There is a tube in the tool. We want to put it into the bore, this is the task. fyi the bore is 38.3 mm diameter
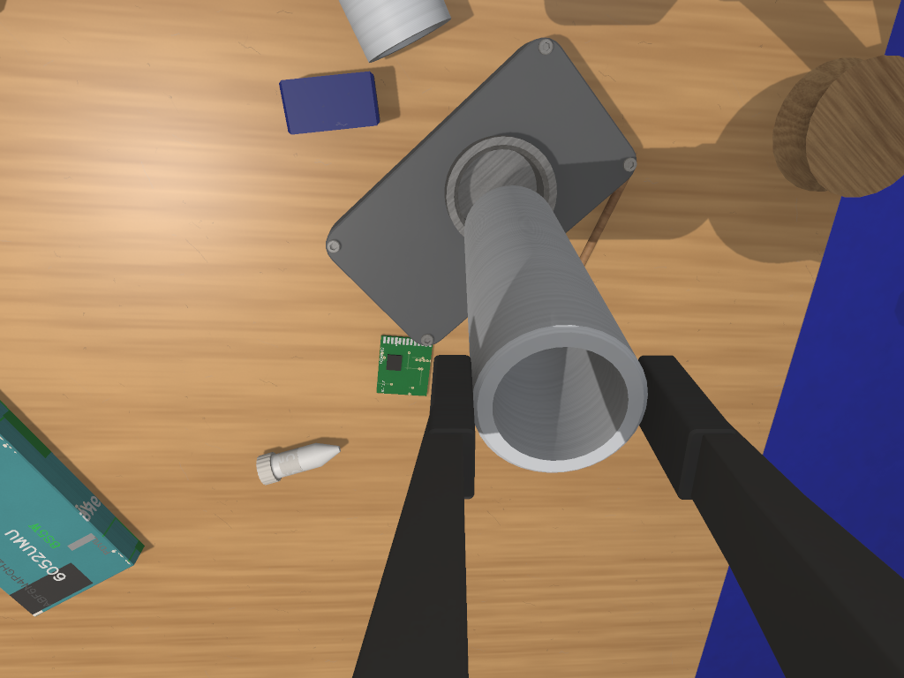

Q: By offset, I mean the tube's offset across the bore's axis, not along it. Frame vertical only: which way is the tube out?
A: Toward the bottom
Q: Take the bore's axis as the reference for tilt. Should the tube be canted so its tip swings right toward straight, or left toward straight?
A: Left
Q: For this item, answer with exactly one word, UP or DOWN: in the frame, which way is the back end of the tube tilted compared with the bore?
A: DOWN
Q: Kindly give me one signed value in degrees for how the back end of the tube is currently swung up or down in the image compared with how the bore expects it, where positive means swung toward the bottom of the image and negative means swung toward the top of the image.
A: +5.0°
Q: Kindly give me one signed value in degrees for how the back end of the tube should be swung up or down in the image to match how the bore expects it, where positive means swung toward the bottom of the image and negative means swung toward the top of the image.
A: -5.0°
